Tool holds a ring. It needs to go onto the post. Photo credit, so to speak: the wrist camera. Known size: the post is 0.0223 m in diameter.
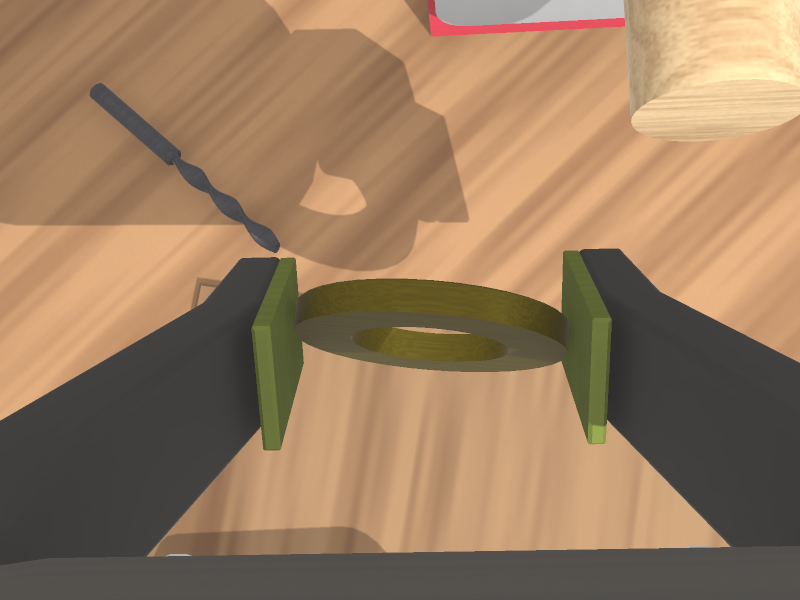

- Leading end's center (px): [431, 316]
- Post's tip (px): [718, 113]
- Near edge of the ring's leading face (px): [410, 278]
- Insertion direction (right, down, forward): [-0.02, -0.98, 0.17]
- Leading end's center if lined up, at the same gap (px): [731, 277]
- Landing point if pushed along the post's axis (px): [428, 178]
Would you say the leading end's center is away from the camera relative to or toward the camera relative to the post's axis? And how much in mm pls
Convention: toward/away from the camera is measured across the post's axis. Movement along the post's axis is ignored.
19.8 mm away
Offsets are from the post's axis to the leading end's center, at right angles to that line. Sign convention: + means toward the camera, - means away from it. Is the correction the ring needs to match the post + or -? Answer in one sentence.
The correction is +.
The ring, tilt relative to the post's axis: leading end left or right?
Right
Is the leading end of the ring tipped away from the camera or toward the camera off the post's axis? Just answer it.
Away
